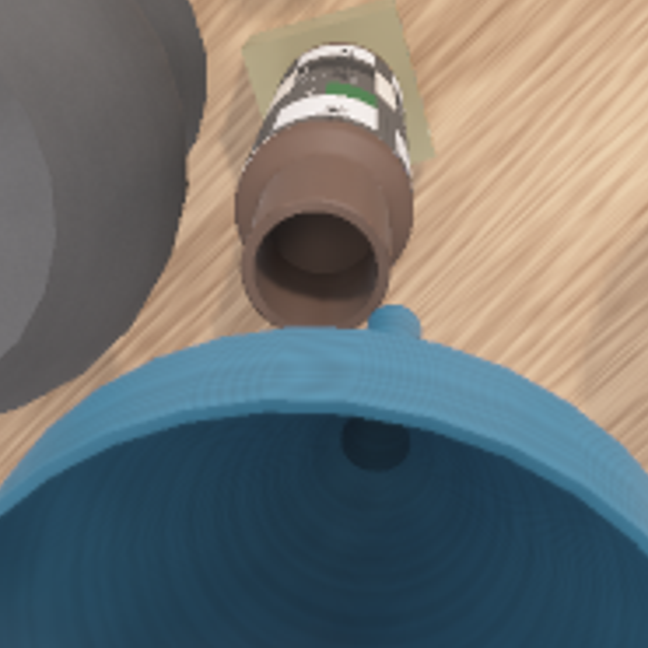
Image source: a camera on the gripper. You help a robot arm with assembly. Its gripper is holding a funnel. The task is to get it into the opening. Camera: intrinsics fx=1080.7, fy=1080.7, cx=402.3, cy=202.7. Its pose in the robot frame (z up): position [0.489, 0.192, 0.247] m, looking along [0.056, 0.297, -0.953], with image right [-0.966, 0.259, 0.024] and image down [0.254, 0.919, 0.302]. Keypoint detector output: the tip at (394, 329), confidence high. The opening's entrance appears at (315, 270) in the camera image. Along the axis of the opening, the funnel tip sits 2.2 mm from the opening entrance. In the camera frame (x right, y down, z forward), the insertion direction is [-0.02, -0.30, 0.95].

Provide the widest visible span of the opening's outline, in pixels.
125 px

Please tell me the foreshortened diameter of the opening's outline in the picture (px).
116 px

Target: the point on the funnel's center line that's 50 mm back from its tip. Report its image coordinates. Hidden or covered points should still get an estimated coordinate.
(352, 578)

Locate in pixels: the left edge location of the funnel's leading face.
(366, 327)

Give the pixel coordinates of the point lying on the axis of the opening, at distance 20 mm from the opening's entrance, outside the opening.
(306, 336)

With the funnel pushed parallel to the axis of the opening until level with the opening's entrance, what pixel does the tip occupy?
(393, 322)

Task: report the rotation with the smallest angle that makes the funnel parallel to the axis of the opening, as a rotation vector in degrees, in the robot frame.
[-1, -5, 0]

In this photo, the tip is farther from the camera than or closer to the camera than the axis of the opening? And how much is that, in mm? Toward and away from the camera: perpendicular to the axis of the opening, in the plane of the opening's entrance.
farther, 6.7 mm

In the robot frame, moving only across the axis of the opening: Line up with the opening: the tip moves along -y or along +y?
-y

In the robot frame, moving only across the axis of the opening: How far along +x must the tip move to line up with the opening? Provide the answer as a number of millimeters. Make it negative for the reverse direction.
+7.7

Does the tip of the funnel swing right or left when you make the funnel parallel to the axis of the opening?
left

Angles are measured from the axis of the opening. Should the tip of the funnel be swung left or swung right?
It should be swung left.

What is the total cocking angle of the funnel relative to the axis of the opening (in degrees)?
5 degrees
